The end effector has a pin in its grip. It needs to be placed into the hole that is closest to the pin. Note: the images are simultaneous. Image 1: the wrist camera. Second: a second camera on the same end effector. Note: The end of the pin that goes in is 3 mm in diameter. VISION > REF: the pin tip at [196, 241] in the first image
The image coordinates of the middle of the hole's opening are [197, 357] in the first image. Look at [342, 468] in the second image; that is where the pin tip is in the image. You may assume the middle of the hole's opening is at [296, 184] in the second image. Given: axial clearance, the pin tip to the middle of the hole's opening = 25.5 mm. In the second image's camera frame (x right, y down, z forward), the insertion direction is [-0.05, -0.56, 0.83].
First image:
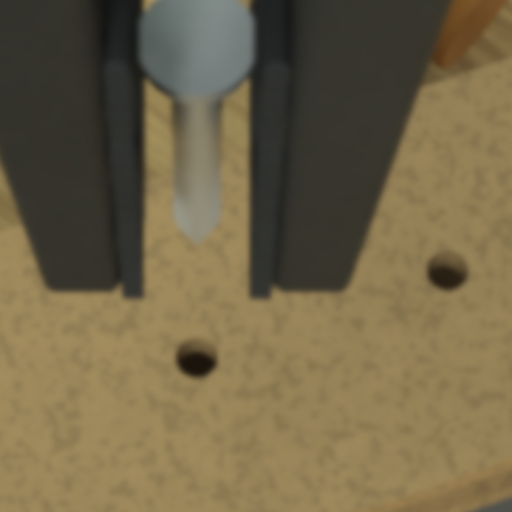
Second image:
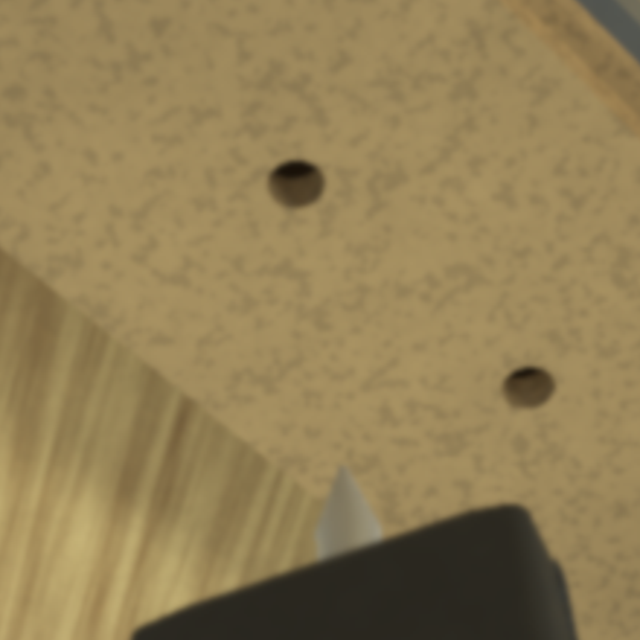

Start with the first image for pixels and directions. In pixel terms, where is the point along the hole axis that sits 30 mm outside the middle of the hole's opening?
[196, 196]
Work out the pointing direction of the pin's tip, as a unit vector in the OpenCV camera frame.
[0.00, 0.18, 0.98]
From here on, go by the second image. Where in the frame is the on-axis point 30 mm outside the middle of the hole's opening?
[324, 540]
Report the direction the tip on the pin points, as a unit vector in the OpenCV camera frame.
[-0.05, -0.56, 0.83]
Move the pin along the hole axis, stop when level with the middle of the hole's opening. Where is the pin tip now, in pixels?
[315, 176]
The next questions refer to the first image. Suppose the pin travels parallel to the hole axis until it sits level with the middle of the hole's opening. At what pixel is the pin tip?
[197, 372]
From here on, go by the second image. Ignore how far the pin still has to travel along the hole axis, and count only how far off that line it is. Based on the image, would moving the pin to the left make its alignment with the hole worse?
No
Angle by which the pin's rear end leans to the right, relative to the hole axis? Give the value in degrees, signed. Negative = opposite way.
0
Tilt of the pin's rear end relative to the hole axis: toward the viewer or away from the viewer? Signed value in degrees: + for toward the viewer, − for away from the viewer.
0
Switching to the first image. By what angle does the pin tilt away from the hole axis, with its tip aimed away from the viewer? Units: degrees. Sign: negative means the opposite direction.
0
